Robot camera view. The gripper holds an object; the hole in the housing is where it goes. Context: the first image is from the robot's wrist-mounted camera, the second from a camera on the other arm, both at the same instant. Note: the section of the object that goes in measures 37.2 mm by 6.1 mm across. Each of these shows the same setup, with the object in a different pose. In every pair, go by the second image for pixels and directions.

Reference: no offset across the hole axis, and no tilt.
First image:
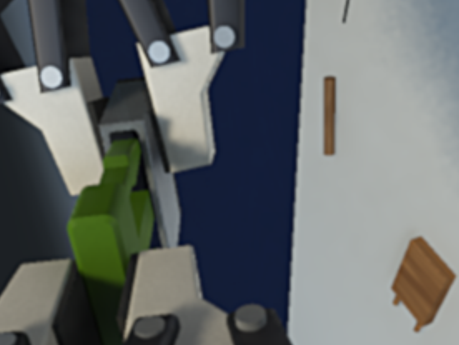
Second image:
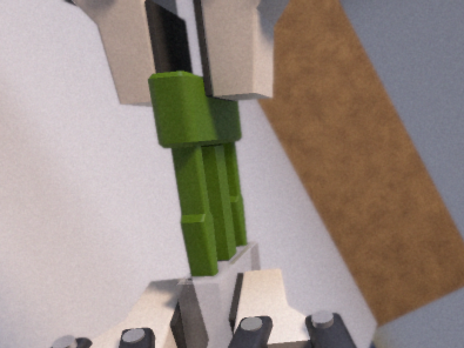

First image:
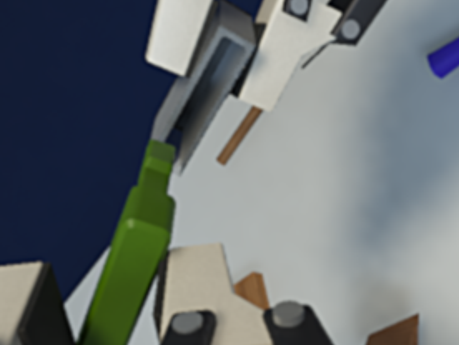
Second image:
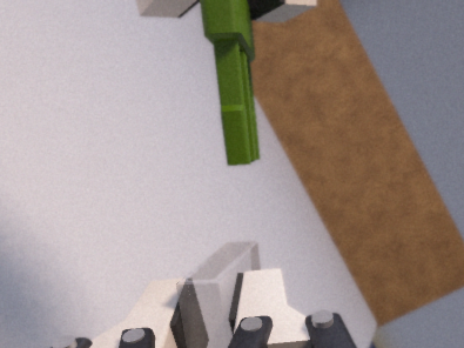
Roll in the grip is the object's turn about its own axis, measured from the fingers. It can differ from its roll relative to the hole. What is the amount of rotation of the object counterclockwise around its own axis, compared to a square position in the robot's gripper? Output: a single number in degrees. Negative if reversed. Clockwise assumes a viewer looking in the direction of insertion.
-29
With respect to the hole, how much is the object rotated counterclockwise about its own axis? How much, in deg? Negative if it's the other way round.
8
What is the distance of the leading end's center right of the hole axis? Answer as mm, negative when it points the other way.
9.7
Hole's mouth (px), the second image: [222, 258]
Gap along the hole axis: 23.7 mm

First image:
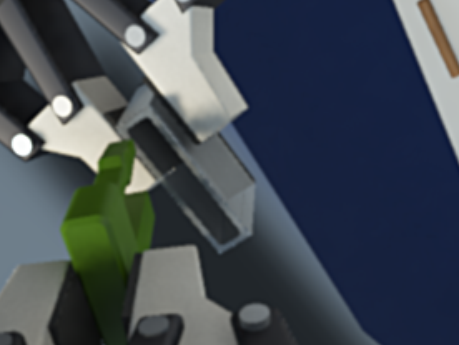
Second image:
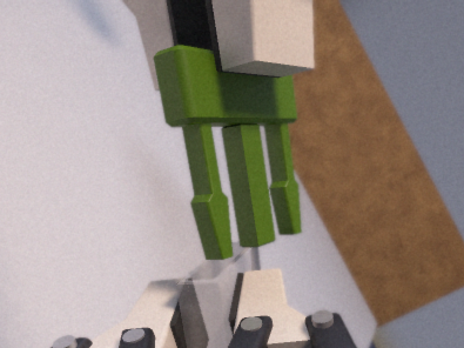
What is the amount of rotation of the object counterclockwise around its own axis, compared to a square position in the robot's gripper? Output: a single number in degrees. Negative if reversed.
4
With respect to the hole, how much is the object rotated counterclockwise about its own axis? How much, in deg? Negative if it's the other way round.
-25
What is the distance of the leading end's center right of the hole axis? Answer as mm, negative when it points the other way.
9.7
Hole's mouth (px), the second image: [222, 258]
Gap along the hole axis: 4.2 mm

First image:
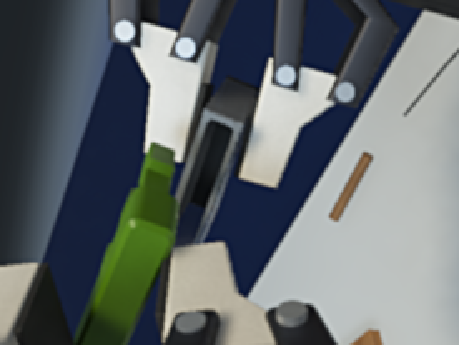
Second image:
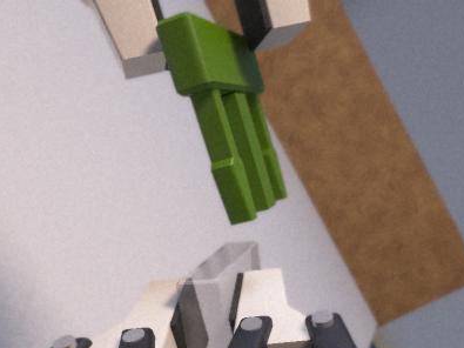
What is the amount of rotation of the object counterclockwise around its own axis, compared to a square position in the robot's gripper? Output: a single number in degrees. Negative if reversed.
-31
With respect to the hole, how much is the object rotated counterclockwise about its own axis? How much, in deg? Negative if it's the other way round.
-5
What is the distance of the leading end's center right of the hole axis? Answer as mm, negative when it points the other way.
12.1
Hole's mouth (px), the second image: [222, 258]
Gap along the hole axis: 12.1 mm
